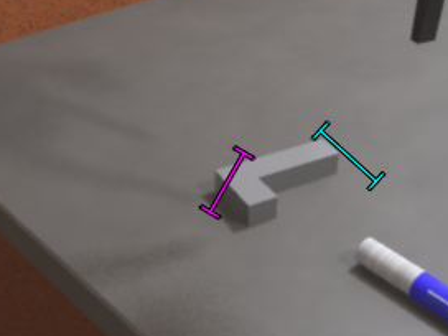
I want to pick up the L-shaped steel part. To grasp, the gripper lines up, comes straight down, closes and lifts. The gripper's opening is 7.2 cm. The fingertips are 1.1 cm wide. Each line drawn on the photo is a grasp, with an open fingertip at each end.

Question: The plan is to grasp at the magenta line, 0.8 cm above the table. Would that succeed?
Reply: No
